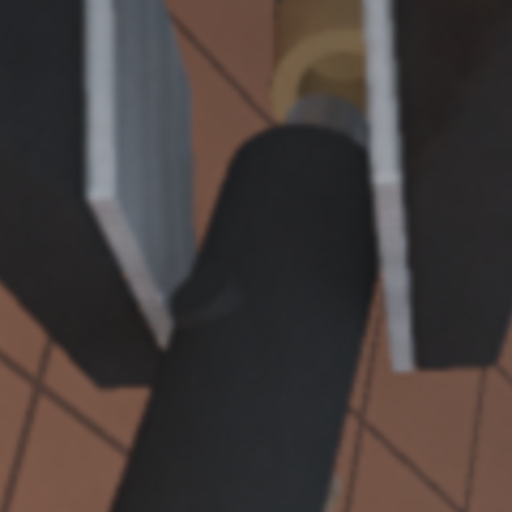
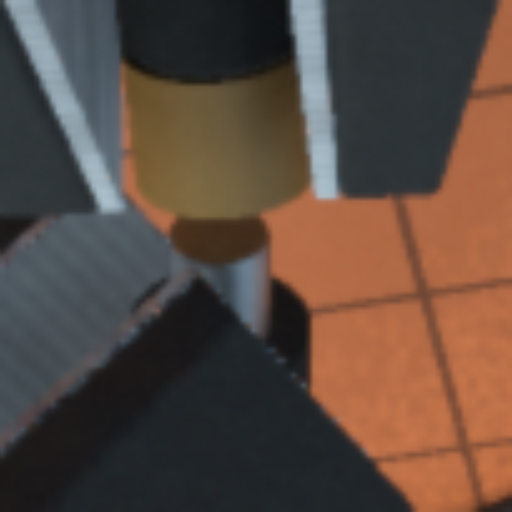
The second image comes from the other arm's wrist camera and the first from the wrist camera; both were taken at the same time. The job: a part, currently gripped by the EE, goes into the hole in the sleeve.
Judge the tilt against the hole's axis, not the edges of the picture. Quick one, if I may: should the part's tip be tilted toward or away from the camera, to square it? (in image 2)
Away

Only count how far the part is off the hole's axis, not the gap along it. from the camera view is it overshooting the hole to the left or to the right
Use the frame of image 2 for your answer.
to the left

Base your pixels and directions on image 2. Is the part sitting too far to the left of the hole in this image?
Yes

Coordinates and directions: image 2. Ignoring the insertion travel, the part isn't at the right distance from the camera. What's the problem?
It's too far from the camera.
